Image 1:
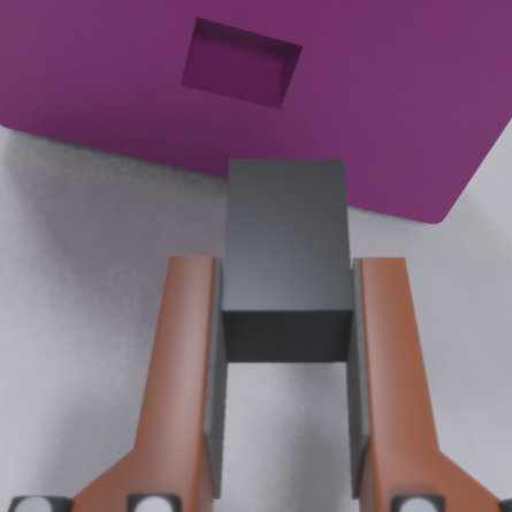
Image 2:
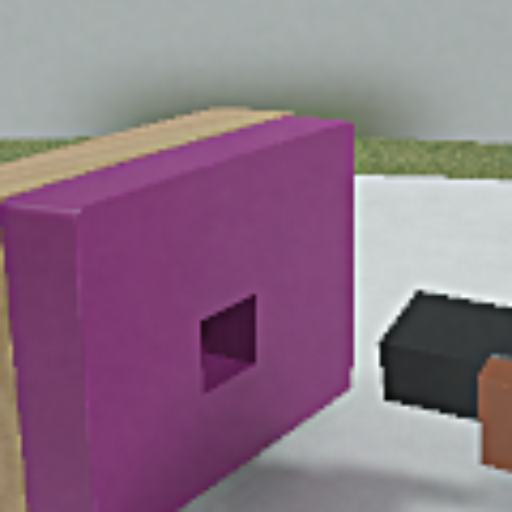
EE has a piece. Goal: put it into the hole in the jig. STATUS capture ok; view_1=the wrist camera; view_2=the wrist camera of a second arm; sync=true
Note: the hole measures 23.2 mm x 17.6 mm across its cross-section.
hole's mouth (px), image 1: x=240, y=66
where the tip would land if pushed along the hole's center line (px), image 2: x=251, y=315
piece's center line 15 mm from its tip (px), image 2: x=464, y=357
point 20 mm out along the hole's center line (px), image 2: x=305, y=359
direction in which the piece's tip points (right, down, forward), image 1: [0.00, -0.82, 0.57]
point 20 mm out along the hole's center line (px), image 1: x=236, y=127
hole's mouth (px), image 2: x=229, y=343
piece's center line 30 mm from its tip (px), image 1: x=287, y=317
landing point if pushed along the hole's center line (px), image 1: x=287, y=62
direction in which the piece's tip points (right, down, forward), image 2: [-0.76, -0.21, 0.61]
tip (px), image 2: x=401, y=344
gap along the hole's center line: 38.6 mm
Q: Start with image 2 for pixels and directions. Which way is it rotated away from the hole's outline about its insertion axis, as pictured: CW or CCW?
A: CCW
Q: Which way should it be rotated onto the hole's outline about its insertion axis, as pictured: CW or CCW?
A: CW
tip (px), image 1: x=286, y=189
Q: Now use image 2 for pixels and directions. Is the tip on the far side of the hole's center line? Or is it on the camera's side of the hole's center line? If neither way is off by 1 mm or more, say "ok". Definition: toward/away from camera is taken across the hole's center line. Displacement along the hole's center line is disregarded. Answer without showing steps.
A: far side
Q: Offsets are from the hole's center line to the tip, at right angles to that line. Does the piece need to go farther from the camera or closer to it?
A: Closer to the camera, by 7.3 mm.
